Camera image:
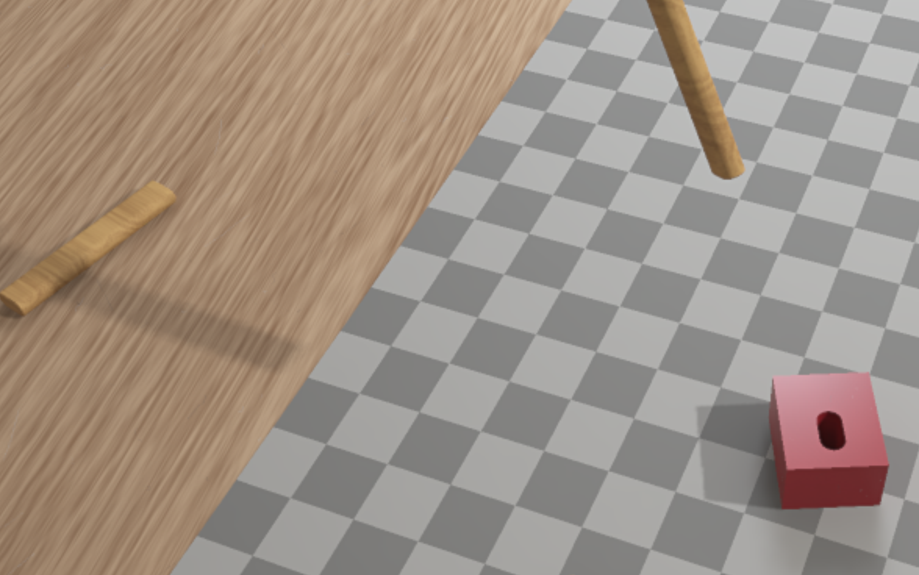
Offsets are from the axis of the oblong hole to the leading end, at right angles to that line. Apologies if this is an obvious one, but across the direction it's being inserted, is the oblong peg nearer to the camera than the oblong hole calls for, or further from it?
further
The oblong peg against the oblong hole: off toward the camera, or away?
away
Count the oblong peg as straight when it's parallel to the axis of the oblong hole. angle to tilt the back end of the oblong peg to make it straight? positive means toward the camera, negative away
+21°
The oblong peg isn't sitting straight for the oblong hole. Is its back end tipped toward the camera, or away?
Away
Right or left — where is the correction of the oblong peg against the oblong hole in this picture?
Right
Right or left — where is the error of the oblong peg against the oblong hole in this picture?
Left
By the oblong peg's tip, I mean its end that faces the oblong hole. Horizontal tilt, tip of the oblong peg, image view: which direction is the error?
Right
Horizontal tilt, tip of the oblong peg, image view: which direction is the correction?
Left
